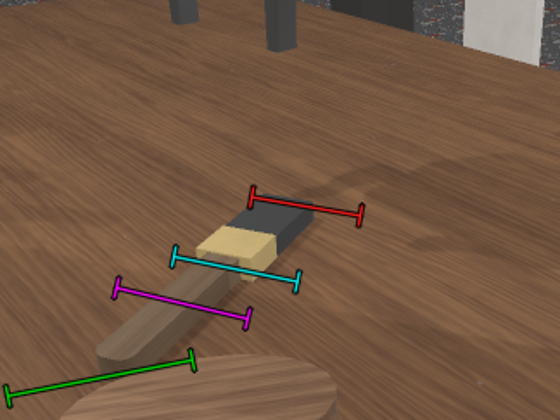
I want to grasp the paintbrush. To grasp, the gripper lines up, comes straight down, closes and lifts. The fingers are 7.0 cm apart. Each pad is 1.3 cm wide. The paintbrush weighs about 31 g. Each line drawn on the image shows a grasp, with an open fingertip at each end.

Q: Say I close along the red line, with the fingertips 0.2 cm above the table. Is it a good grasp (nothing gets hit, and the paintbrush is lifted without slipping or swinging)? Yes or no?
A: No
